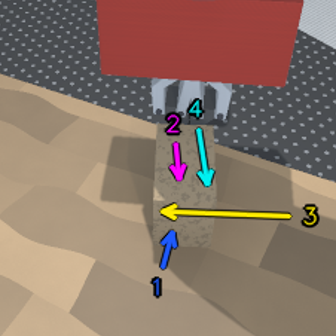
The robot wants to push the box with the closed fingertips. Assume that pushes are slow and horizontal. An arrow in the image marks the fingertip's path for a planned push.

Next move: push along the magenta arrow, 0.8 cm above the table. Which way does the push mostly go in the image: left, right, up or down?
down

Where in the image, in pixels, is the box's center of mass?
(183, 184)

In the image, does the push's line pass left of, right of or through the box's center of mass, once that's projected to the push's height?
Through it

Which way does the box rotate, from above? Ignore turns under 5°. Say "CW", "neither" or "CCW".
neither
